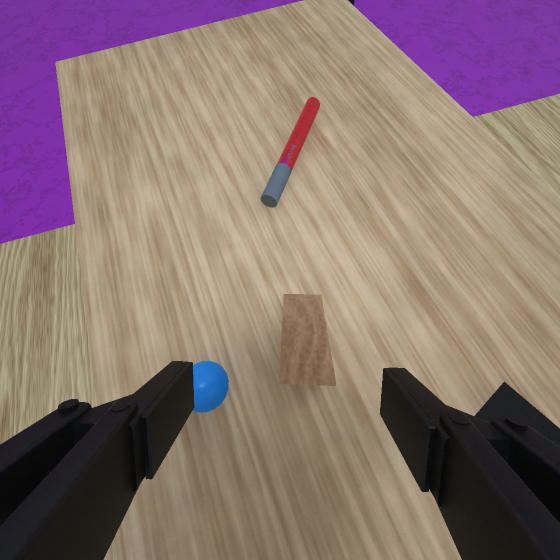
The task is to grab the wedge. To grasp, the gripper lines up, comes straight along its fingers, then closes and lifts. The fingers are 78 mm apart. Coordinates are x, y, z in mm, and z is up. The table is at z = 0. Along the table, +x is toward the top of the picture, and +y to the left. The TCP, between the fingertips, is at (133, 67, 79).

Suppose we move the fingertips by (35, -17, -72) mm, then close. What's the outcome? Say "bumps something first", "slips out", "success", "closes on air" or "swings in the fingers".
success

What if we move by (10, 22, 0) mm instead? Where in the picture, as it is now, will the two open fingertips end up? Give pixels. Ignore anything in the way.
(147, 360) and (326, 366)

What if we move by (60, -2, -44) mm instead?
(230, 288) and (346, 290)

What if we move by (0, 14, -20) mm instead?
(179, 384) and (337, 389)

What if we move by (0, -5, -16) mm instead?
(215, 384) and (379, 389)
